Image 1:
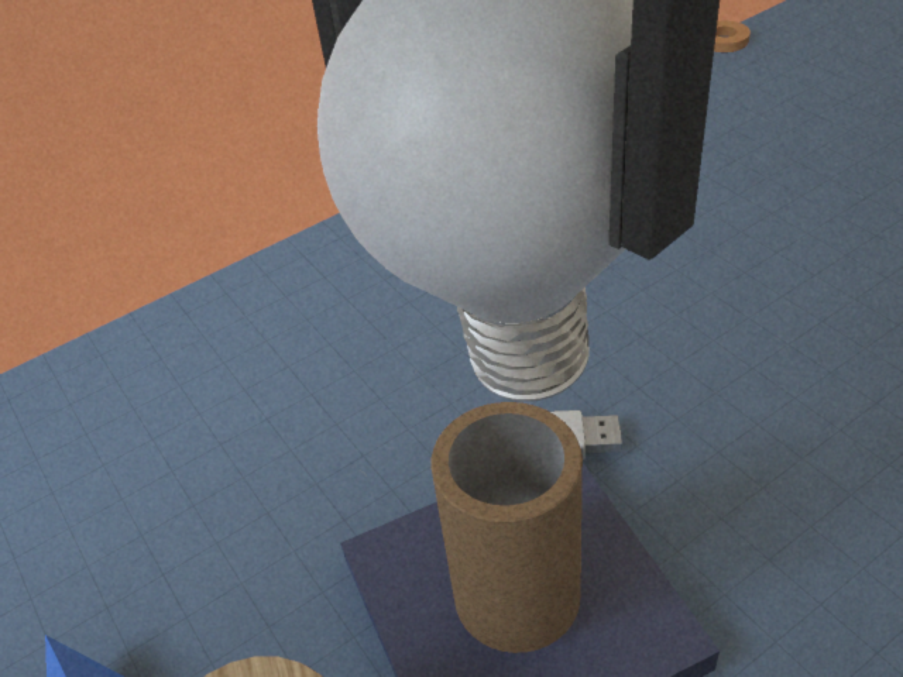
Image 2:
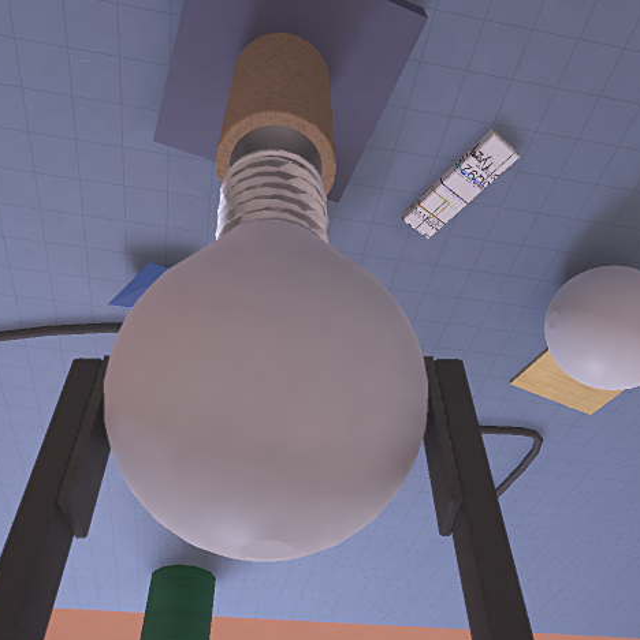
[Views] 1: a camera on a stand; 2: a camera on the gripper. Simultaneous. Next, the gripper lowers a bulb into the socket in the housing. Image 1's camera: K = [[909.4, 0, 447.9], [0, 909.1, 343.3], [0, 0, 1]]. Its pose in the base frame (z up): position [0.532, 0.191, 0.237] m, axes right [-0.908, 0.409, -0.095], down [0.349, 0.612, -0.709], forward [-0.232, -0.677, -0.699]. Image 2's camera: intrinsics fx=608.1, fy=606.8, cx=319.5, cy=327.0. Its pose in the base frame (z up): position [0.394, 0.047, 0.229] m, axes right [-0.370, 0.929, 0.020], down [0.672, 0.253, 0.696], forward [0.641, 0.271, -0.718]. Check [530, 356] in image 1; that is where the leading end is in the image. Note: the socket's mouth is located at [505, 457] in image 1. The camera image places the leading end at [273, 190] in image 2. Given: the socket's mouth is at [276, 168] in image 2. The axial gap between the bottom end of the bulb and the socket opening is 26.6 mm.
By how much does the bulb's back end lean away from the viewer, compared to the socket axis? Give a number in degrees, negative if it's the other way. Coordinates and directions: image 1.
-6

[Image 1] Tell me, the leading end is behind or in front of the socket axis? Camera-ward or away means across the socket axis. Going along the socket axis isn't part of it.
Behind
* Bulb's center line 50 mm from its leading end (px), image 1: [502, 175]
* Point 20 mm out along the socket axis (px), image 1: [501, 399]
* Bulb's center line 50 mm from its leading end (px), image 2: [270, 352]
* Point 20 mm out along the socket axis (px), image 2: [273, 207]
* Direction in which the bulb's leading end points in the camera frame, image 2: [-0.03, -0.78, 0.63]
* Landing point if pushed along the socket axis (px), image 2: [277, 139]
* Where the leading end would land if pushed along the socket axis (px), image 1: [533, 435]
